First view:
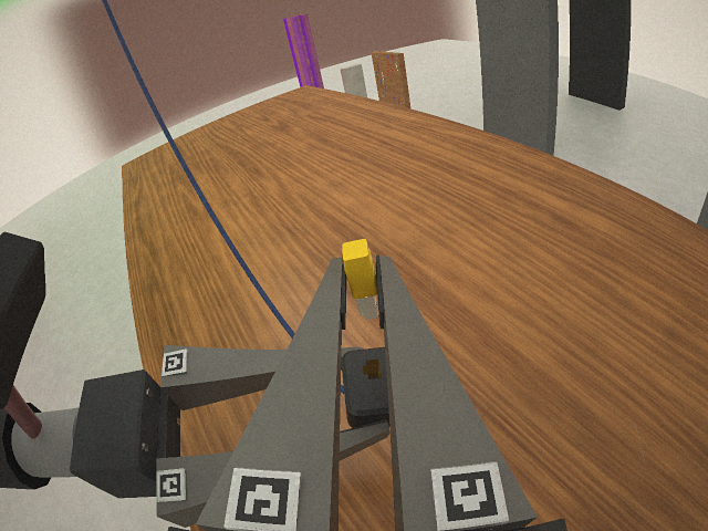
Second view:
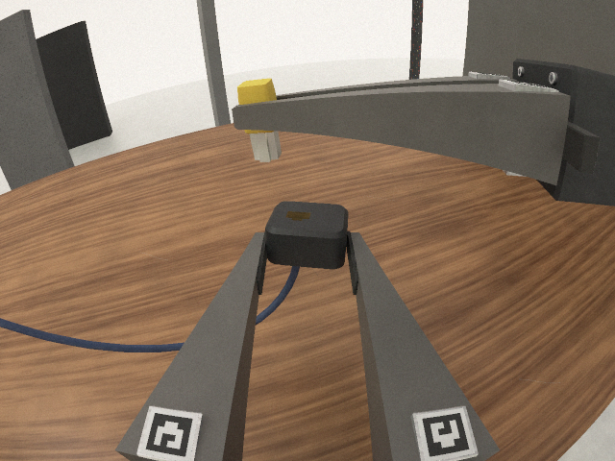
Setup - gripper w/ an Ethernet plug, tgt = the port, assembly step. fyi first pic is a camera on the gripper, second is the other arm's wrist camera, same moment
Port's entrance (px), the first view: (373, 369)
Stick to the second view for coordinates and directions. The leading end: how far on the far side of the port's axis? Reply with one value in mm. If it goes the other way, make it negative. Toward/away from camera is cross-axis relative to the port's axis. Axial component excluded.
3.1
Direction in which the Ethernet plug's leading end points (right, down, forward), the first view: [0.21, 0.77, 0.60]
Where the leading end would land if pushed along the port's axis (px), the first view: (370, 346)
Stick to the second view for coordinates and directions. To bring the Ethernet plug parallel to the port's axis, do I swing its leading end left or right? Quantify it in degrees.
Left, 7°
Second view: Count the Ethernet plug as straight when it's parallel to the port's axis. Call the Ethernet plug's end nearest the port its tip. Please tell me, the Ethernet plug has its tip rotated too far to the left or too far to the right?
Too far to the right.
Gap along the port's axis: 30.4 mm
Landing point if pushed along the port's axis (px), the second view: (270, 213)
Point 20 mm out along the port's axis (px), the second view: (298, 178)
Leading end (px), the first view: (370, 310)
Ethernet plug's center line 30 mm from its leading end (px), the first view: (358, 262)
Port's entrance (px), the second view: (298, 215)
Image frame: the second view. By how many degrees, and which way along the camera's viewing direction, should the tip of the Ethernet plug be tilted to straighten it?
9° toward the camera
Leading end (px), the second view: (268, 156)
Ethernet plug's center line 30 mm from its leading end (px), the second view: (257, 97)
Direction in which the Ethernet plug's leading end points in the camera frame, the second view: [0.11, 0.76, 0.64]
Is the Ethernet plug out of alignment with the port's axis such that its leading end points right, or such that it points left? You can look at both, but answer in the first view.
Right
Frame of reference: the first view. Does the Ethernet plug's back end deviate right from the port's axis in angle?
No
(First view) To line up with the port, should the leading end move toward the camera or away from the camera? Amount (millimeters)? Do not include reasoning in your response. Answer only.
Toward, 14.3 mm
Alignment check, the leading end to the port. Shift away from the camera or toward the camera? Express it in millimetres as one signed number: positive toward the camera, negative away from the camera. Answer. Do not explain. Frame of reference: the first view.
14.3
